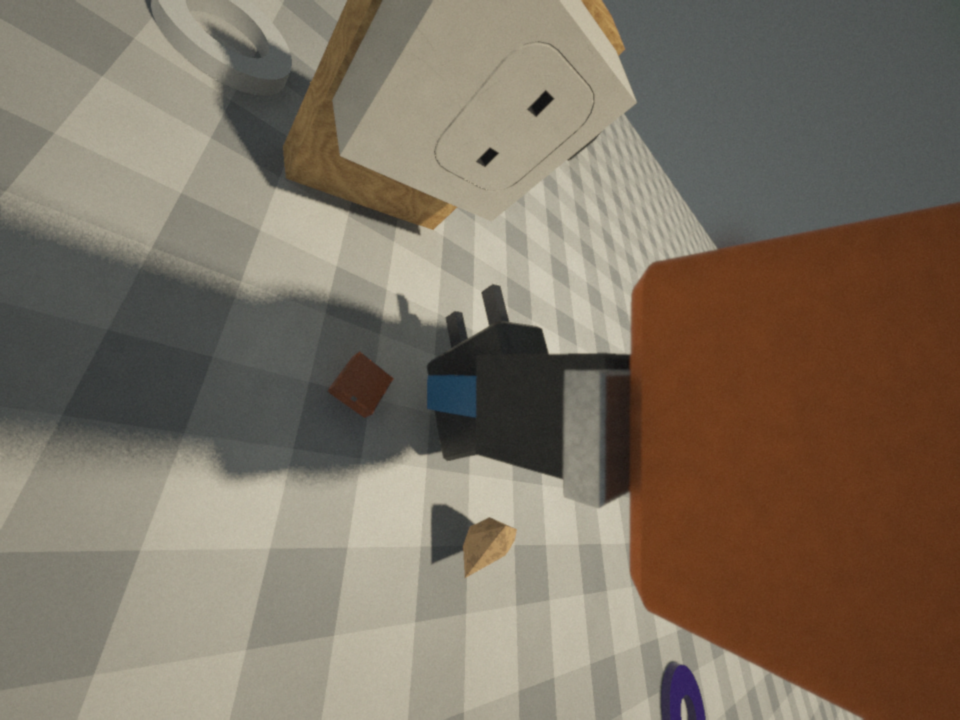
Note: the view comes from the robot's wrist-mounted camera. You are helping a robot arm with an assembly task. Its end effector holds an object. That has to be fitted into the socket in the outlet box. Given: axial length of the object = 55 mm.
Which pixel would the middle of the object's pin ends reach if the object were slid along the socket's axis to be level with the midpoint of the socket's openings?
(453, 219)

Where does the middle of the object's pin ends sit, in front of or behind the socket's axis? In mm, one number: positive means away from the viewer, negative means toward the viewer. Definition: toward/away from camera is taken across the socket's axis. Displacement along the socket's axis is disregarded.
32.4

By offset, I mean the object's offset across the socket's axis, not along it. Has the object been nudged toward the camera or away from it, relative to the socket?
Away from it

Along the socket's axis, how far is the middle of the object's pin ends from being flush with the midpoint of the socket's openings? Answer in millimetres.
36.1 mm

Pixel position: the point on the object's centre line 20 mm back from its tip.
(482, 351)

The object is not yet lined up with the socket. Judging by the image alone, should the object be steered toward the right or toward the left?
Toward the right

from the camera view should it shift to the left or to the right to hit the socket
to the right

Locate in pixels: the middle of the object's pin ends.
(470, 301)

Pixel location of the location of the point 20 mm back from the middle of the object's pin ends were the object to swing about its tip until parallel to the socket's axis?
(481, 351)

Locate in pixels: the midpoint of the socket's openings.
(512, 132)

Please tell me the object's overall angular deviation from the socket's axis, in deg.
1.0°
